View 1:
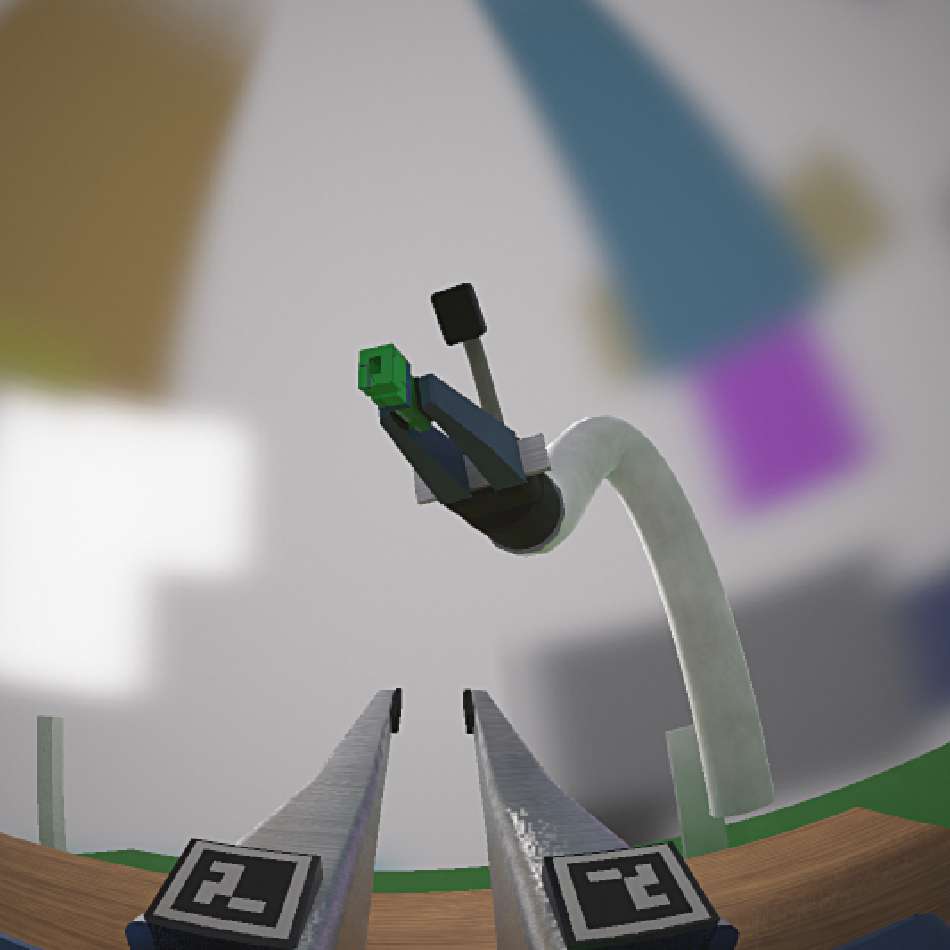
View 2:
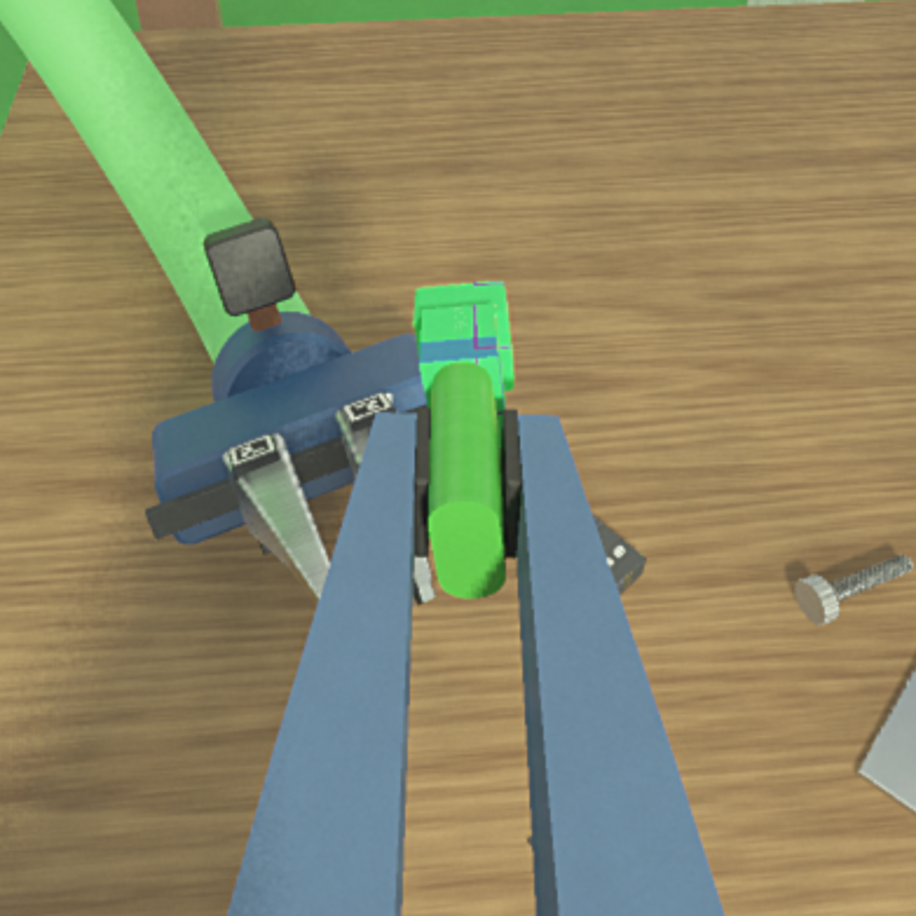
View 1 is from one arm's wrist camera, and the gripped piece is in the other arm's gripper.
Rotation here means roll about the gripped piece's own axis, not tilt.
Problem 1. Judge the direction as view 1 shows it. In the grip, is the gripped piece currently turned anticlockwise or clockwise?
clockwise
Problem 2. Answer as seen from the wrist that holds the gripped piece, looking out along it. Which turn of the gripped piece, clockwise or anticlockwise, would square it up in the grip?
clockwise
